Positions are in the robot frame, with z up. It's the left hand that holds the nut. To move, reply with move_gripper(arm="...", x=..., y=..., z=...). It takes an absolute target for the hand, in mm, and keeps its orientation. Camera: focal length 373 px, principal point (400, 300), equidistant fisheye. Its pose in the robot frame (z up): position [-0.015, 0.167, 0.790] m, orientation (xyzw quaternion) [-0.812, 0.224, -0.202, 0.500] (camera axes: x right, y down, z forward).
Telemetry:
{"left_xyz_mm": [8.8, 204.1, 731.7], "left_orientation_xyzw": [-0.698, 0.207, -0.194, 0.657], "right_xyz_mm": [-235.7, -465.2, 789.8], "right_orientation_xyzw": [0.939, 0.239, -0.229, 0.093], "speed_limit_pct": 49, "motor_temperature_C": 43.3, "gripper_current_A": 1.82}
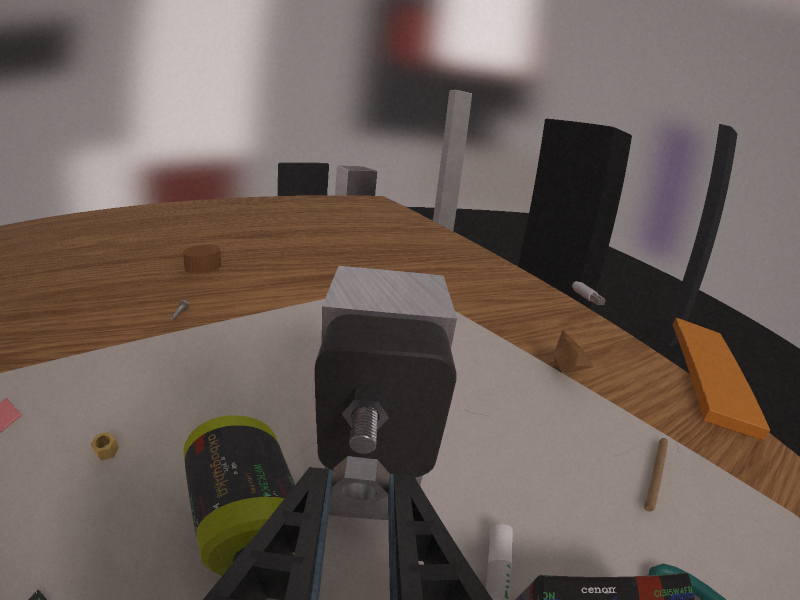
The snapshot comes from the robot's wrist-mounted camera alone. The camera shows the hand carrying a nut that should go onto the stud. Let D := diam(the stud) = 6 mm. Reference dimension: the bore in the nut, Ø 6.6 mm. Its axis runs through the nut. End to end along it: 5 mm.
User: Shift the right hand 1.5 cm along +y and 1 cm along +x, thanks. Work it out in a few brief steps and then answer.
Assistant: Now at [-235.7, -465.2, 789.8]
Move by [10.0, 15.0, 0.0]
x: -235.7 + 10.0 = -225.7
y: -465.2 + 15.0 = -450.2
z: 789.8 + 0.0 = 789.8
So: move_gripper(arm="right", x=-225.7, y=-450.2, z=789.8)
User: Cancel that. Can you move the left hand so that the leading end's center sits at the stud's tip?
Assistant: move_gripper(arm="left", x=12.9, y=210.7, z=730.6)
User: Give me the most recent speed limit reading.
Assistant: 49%
